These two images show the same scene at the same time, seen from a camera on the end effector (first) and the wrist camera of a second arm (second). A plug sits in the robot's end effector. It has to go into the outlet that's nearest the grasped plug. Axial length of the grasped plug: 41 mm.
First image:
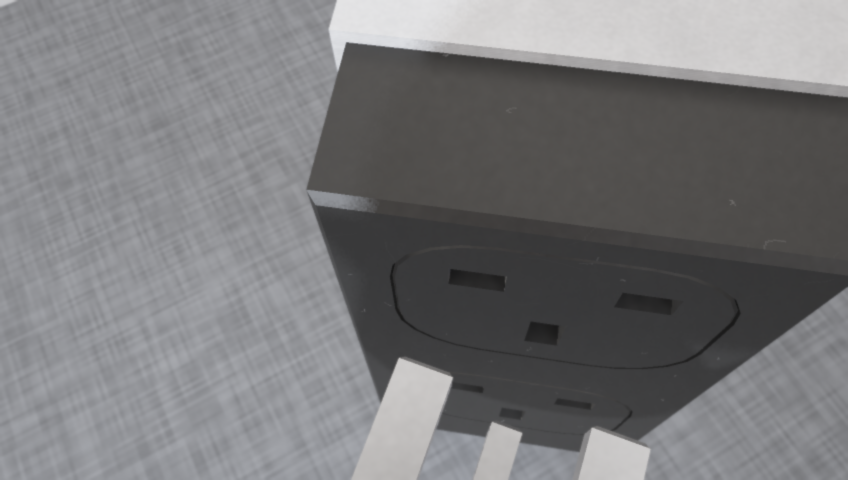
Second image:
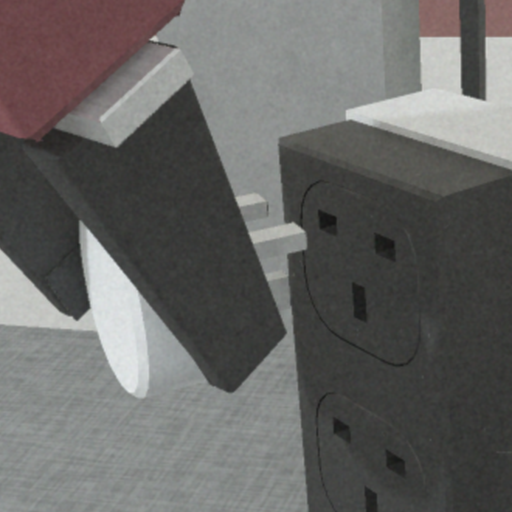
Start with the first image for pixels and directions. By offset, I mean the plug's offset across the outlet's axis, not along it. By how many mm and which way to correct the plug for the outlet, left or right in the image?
3.9 mm right
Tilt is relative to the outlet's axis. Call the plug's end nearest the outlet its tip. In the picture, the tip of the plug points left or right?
right
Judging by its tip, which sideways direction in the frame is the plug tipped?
Right
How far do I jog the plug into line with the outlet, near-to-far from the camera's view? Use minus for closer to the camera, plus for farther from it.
+7.4 mm
